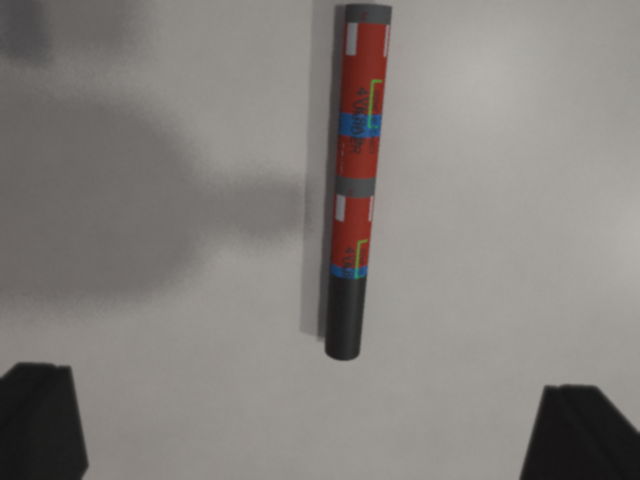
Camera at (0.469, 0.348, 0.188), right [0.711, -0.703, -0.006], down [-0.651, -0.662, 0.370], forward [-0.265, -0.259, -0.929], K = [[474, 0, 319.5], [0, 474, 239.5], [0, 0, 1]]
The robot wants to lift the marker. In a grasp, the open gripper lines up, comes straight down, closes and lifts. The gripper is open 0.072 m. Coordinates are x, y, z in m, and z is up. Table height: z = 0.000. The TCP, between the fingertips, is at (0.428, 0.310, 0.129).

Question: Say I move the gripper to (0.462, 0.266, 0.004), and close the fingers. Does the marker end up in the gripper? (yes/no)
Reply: no
